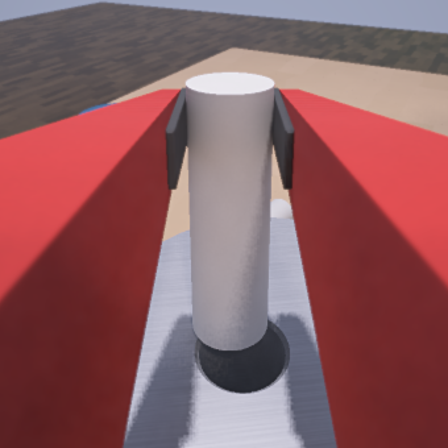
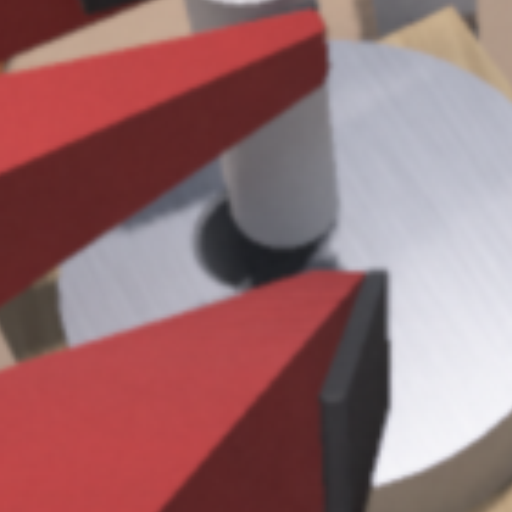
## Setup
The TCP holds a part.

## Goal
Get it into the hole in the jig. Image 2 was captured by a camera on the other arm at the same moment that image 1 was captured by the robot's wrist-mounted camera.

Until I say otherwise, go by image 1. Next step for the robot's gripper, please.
Swing the part's top 4.1 deg closer to the camera, pivoting on its bottom. Shift the part 3 mm right and 8 mm closer to the camera. Then slide it straight in.
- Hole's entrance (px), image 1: (242, 349)
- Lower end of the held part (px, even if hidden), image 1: (230, 323)
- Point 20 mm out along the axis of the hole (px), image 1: (242, 293)
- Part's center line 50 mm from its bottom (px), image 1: (230, 167)
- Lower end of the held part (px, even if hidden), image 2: (286, 204)
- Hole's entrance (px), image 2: (257, 234)
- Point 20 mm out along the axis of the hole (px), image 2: (238, 180)
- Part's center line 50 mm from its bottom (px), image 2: (259, 44)
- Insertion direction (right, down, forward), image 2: [0.02, 0.45, 0.89]
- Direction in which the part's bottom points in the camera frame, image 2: [-0.05, 0.47, 0.88]
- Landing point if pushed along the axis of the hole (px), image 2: (287, 207)
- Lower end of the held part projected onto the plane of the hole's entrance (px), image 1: (230, 327)
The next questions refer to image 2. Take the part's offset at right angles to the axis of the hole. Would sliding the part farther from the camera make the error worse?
Yes
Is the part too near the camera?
No
